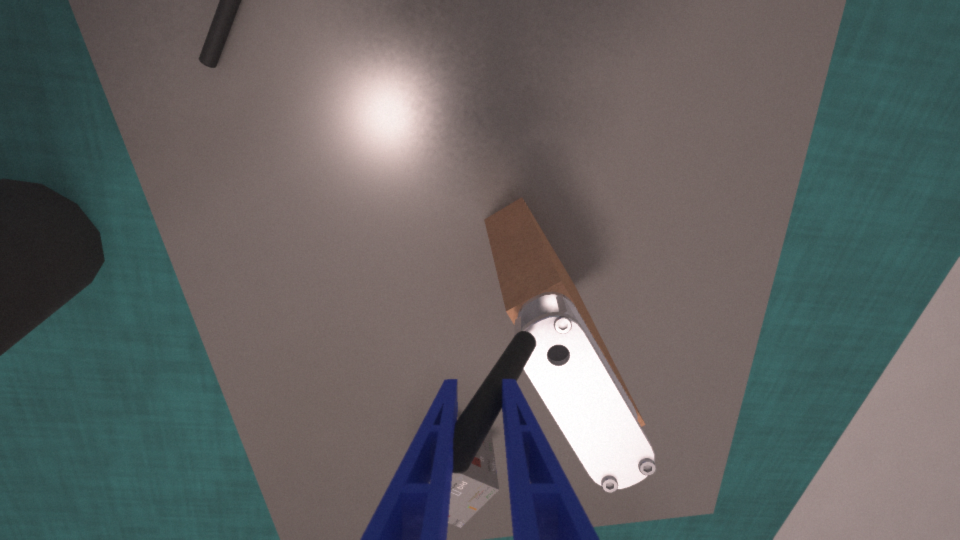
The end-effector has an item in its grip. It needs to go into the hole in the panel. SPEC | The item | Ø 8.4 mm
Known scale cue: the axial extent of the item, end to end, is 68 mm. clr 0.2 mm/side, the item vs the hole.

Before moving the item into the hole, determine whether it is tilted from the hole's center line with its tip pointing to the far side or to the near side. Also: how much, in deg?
Near side, 2 degrees
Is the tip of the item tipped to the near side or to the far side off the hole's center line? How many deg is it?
Near side, 2 degrees
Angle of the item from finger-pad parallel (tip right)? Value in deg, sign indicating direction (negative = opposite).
19
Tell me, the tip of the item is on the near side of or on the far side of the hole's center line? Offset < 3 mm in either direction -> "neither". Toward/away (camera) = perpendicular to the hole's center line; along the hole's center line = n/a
Near side
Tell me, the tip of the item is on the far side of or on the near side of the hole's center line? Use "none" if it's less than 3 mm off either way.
Near side
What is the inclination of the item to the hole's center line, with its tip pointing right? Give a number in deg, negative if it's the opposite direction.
15
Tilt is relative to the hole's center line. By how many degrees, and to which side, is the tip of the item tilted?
15° to the right
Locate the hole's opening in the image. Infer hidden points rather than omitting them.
(558, 355)
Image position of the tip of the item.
(525, 341)
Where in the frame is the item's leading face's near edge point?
(524, 332)
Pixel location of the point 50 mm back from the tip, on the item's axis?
(478, 417)
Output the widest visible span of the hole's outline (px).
24 px
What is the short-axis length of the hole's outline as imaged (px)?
22 px
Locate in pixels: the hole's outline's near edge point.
(557, 344)
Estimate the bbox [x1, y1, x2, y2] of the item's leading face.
[516, 332, 534, 350]
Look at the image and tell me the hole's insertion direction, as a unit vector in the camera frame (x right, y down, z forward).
[0.08, -0.22, 0.97]
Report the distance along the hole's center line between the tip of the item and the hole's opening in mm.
8.0 mm
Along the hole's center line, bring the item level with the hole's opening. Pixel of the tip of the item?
(525, 333)
